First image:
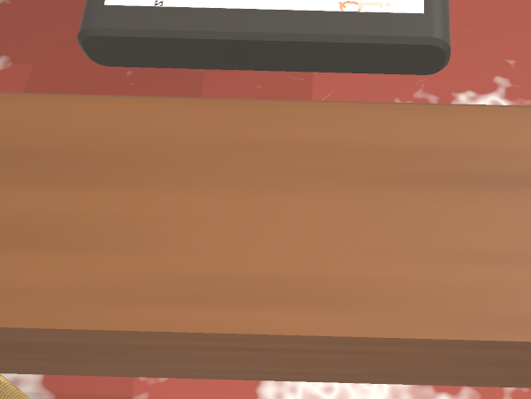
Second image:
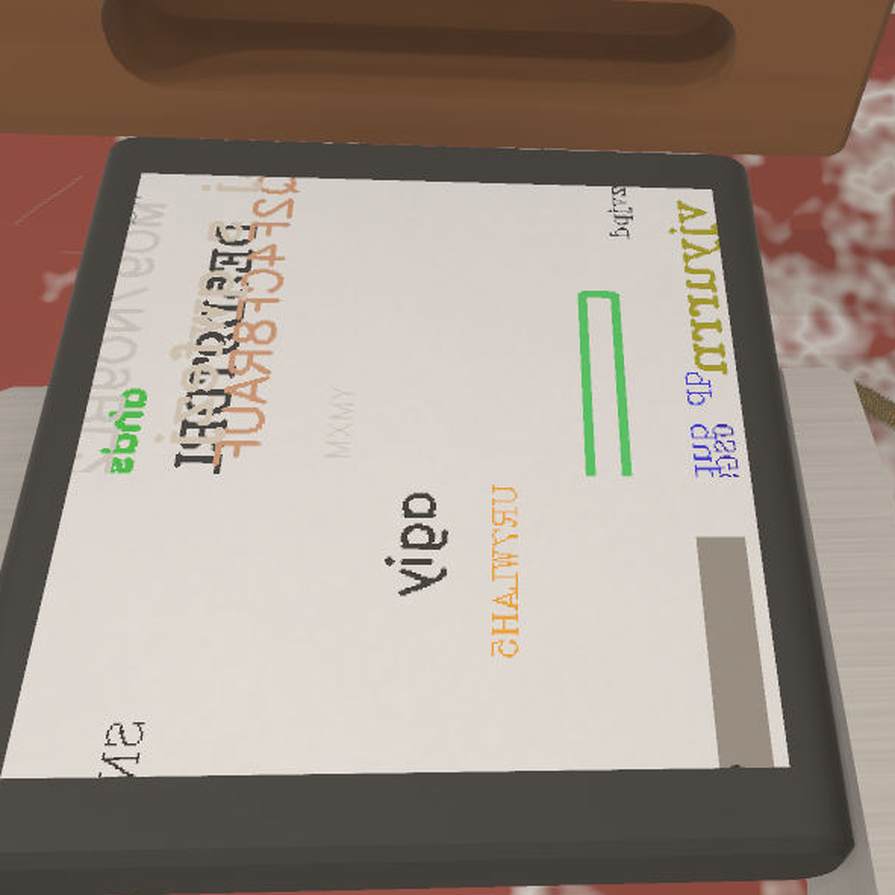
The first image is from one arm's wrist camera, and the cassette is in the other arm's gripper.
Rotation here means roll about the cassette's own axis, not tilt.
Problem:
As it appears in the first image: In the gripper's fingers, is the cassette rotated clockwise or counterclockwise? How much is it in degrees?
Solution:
counterclockwise, 4 deg

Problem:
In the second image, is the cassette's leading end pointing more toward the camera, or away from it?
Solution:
away
